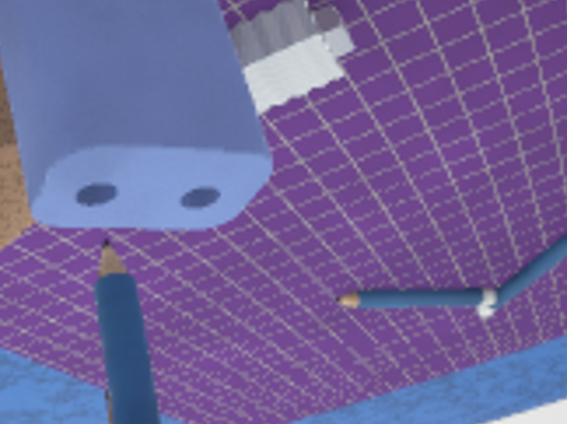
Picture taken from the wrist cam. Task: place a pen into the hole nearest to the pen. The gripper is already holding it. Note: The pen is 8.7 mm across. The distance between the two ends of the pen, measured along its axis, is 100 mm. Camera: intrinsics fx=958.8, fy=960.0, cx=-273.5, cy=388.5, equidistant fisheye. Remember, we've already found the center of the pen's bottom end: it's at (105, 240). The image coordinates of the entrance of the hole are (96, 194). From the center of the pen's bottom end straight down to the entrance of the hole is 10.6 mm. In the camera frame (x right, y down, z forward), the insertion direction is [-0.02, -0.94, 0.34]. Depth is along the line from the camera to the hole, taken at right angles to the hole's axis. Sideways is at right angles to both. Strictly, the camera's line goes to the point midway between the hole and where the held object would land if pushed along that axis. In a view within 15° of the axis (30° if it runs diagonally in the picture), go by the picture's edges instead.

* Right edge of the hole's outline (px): (117, 190)
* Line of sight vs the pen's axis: 53°
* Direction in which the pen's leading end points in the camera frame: [0.07, -0.87, 0.49]
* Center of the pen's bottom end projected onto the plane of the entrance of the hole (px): (96, 194)
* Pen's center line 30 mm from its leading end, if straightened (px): (131, 382)
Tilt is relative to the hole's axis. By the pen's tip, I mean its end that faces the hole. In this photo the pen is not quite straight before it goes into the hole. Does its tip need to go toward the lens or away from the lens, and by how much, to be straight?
Toward the lens, 11°
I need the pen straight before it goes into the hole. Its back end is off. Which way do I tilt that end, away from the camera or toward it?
Away from the camera.
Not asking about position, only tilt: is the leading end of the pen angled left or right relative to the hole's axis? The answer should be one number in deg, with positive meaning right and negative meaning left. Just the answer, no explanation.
0
